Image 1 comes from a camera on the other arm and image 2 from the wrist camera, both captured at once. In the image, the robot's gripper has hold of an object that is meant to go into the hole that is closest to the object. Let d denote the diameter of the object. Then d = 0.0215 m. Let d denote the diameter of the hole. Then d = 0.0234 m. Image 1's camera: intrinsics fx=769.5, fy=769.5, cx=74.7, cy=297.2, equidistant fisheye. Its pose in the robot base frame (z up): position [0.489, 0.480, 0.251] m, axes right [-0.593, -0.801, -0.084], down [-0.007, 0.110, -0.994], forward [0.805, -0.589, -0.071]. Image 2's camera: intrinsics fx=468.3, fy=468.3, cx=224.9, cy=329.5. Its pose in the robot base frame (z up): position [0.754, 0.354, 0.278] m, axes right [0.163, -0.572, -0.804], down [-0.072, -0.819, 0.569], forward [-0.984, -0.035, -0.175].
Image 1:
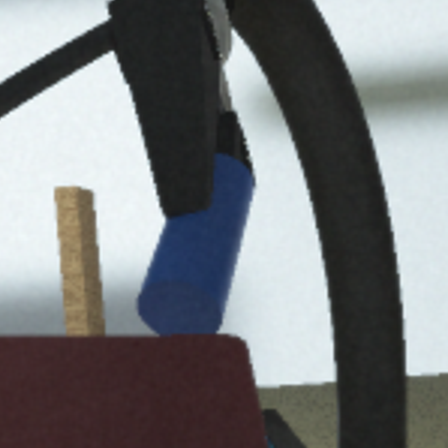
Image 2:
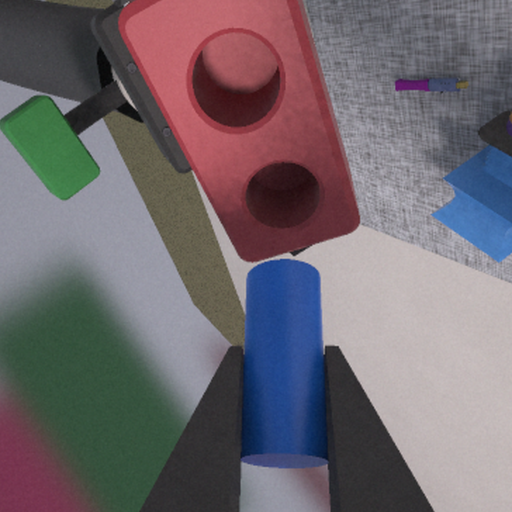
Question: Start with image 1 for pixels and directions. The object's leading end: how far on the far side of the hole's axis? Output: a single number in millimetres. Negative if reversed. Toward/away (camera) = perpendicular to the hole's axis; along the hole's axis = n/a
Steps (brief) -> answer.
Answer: Image 1: tip at (179, 312), hole at (139, 400)
Image 2: tip at (283, 279), hole at (282, 199)
Let g be the gap along the axis, d the offset away from image 1's camera, and s the offset to the right in image 1
s ≈ 11.0 mm
In image 1 it looks 20.6 mm out along the axis: 0.75 g - 0.66 d + 0.03 s = 20.6
In image 2 it looks 0.0 mm across the axis (right is positive): 0.98 d + 0.21 s = 0.0
Solving: g = 25.0 mm, d = -2.4 mm
So: -2.4
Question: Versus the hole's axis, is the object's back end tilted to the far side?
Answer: no
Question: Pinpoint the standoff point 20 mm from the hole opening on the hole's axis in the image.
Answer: (135, 338)
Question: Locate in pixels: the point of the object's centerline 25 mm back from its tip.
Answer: (199, 244)
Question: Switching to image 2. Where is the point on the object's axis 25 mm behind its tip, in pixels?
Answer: (283, 358)
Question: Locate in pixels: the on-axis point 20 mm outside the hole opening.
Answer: (282, 237)
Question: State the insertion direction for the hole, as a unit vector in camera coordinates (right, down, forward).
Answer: [0.08, -0.73, 0.68]
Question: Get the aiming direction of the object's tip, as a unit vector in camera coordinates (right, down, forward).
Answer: [0.05, -0.91, 0.42]
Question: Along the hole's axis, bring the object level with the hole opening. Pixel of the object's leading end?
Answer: (282, 229)
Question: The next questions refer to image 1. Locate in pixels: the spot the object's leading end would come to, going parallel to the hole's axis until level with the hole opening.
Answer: (188, 389)
